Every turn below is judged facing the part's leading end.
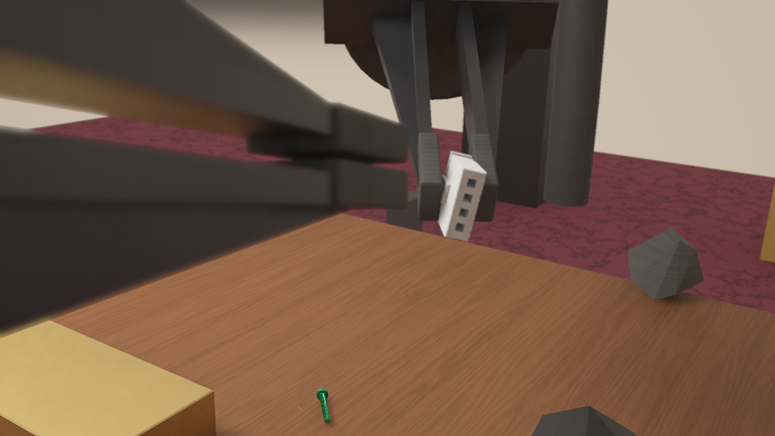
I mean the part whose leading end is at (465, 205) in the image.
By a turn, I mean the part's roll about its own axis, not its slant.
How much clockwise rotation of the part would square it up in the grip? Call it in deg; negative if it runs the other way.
-12
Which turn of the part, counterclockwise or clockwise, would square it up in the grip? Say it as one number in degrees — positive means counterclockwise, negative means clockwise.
12
